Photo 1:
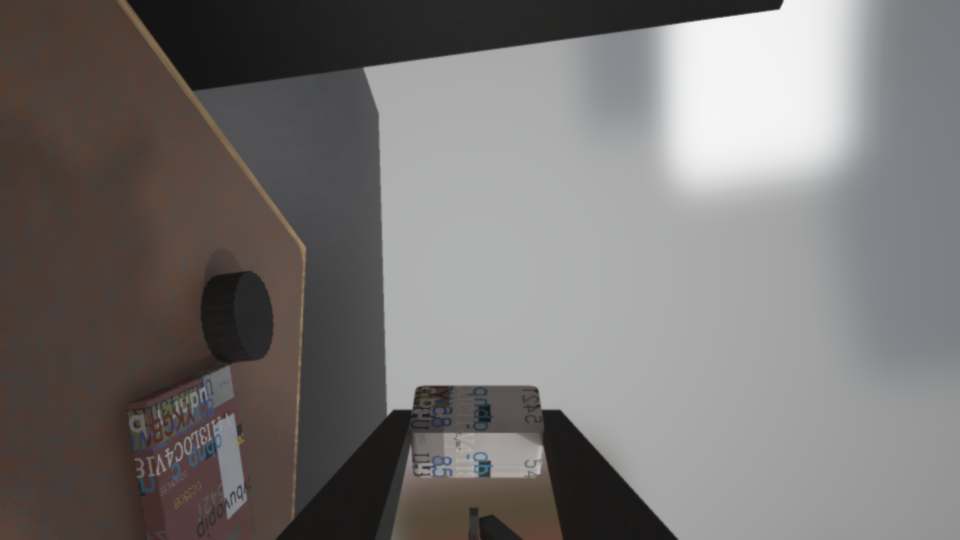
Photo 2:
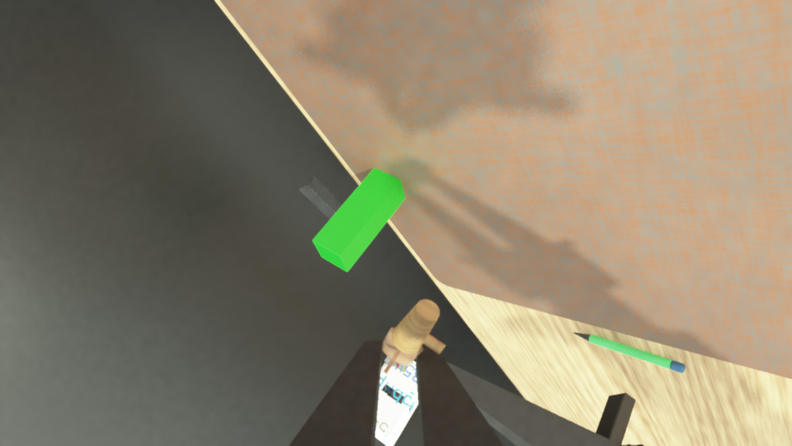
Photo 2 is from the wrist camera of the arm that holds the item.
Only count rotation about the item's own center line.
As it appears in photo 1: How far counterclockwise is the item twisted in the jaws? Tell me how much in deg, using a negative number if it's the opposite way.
31.4
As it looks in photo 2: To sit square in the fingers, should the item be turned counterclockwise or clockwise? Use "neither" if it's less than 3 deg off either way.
counterclockwise
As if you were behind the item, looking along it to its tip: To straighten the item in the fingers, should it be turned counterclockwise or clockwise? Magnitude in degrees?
counterclockwise, 31.4 deg
